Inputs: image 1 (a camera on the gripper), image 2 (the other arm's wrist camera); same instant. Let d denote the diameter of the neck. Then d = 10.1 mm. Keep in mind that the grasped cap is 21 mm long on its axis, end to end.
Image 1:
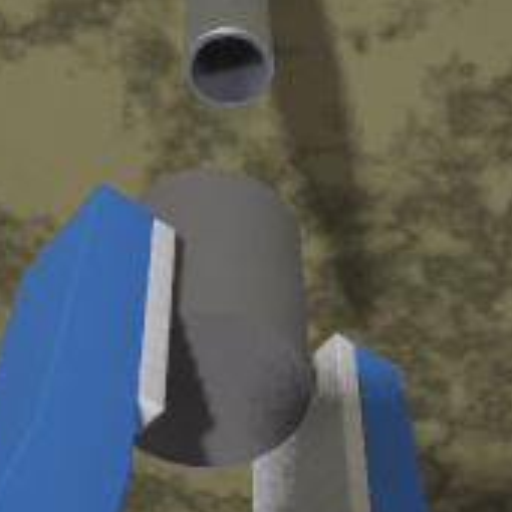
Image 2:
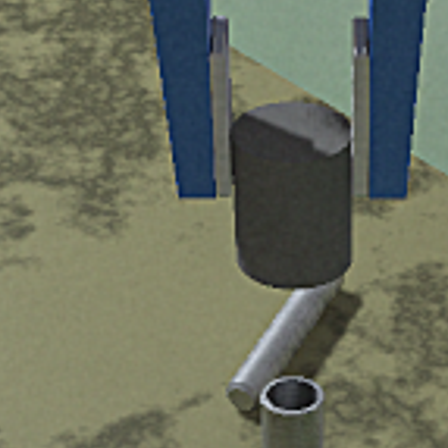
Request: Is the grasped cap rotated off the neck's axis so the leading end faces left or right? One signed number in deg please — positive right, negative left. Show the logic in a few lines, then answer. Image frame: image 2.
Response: Leading end at [294, 258]
20 mm back along its center line: [291, 137]
If it were straight, that would be at [294, 136]
The difference has a component of 2.2 px left
At about 7.18 px/mm, that's 2.2 / 7.18 = 0.3 mm
Its back end leans asin(0.3 / 20) = 1° that way, so its leading end points right
=> 1
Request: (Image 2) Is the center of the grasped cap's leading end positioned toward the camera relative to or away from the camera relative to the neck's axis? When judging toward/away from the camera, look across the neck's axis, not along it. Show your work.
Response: Image 2: leading end at [294, 258], neck at [292, 394]
Image 1: leading end at [210, 243], neck at [228, 70]
Let g be the gap along the axis, d the offset away from image 2's camera, and s the offset to the right in image 2
s ≈ 0.4 mm
In image 2 it looks 20.0 mm out along the axis: 0.8 g + 0.6 d = 20.0
In image 1 it looks 16.1 mm out along the axis: 0.47 g - 0.69 d + 0.55 s = 16.1
Solving: g = 28.0 mm, d = -4.0 mm
=> Toward
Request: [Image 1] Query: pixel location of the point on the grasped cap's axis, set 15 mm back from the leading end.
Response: [207, 346]
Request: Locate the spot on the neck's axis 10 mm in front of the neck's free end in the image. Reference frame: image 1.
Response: [230, 115]
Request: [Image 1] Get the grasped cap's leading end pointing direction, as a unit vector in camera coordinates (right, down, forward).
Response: [0.05, -0.59, 0.81]
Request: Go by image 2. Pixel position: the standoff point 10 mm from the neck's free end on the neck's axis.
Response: [292, 342]
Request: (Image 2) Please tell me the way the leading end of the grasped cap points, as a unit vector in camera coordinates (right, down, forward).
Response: [-0.03, 0.76, 0.65]
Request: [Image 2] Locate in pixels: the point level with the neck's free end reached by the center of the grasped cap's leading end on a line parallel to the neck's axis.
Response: [295, 410]
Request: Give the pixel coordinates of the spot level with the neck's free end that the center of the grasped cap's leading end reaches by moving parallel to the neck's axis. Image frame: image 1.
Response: [209, 97]
